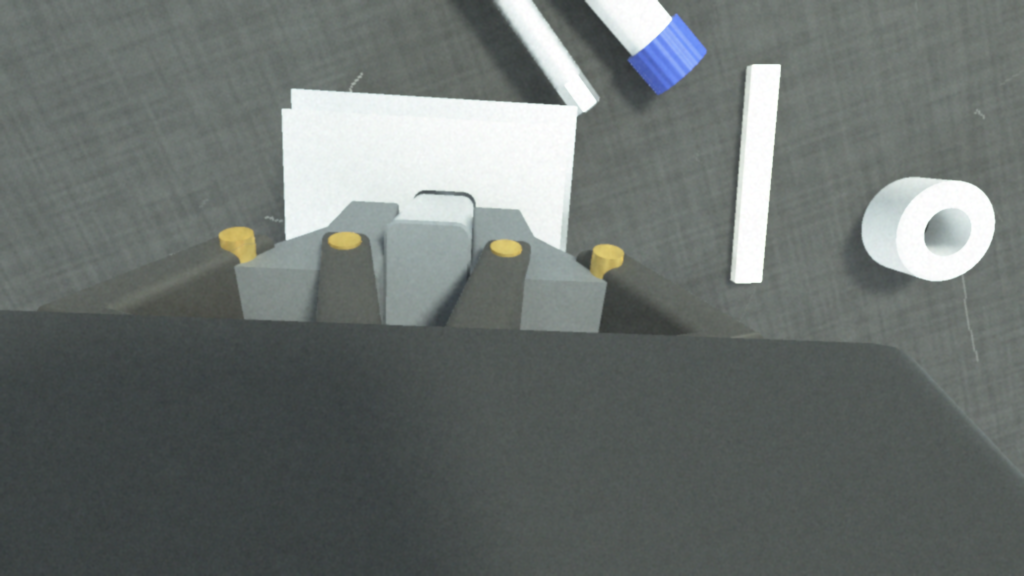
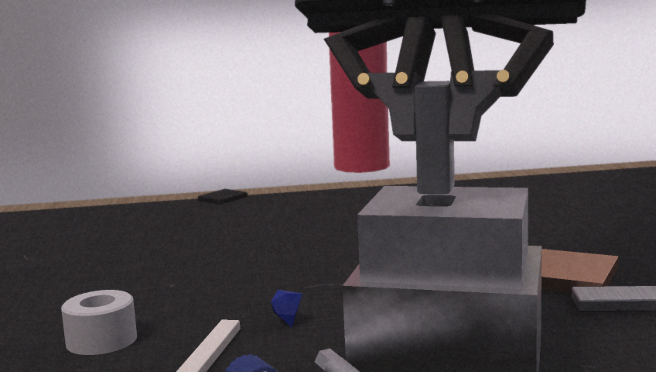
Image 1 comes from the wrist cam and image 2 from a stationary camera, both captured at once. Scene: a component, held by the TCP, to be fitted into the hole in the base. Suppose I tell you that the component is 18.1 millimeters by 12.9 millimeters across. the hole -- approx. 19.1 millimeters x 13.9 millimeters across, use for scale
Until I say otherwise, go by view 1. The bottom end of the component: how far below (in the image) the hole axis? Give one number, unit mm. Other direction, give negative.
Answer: 0.0
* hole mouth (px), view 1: [443, 233]
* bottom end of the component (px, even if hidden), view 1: [442, 237]
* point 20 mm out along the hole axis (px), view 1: [438, 249]
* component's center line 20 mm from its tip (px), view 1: [436, 254]
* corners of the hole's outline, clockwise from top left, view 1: [412, 189], [476, 192], [473, 276], [411, 274]
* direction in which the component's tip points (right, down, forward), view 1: [-0.05, -0.24, 0.97]
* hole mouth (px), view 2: [436, 200]
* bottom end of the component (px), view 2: [436, 189]
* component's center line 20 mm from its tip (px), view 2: [435, 139]
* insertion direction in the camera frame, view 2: [0.05, 0.98, 0.22]
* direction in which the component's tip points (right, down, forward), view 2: [0.05, 0.98, 0.22]
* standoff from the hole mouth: 4.6 mm
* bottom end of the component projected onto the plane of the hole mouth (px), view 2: [436, 200]
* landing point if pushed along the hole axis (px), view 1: [443, 233]
